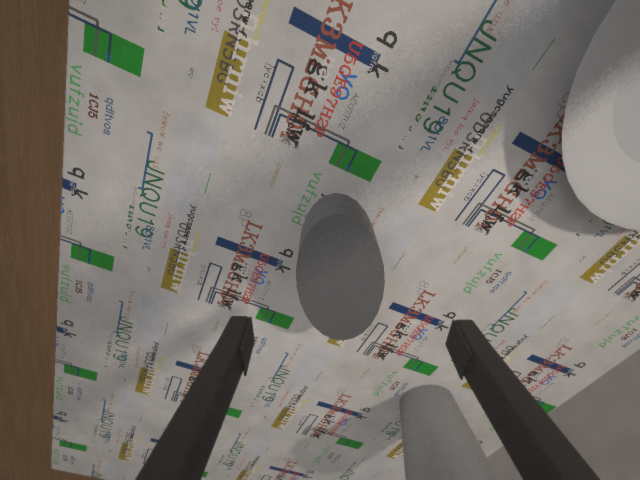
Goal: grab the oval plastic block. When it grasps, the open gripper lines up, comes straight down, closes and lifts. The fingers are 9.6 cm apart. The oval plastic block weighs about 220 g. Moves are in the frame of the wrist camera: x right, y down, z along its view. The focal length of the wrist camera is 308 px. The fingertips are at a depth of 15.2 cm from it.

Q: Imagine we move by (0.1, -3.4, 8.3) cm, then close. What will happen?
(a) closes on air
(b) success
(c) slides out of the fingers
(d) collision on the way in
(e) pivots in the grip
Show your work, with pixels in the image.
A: Open fingertips: (278, 253) and (404, 255)
Their height above the table: 3.0 cm
Way in: clear.
The fingers overlap it by 0.9 cm from their tips.
Width at the pads: 6.5 cm
Once gripped, the pads press on it about 10° from head-on.
Weight: about 220 g
Center of mass: (339, 270), 2.3 cm horizontally from the middle of where it's gripped
The pads can hold that.
Answer: b

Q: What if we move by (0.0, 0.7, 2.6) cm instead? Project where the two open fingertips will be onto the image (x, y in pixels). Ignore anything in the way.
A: (262, 328) and (429, 330)

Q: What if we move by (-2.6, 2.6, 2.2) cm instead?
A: (215, 364) and (385, 367)
